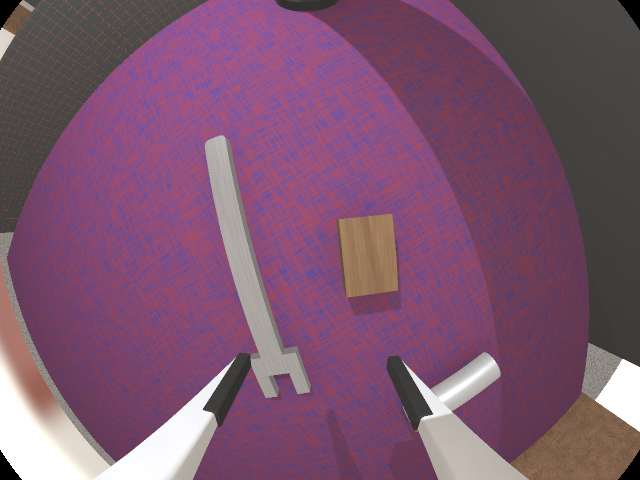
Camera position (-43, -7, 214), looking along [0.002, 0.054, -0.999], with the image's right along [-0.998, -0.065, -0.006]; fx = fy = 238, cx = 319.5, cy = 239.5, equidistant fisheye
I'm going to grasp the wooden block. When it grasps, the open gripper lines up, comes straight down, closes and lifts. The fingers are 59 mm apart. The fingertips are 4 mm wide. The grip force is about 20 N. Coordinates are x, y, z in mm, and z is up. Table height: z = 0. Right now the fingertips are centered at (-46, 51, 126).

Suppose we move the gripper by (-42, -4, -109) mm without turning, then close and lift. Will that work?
No.

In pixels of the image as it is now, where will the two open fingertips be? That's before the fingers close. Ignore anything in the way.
(334, 292) and (400, 291)

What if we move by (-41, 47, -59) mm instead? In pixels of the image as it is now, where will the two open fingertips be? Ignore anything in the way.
(331, 376) and (409, 371)

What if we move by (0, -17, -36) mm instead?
(268, 300) and (374, 302)
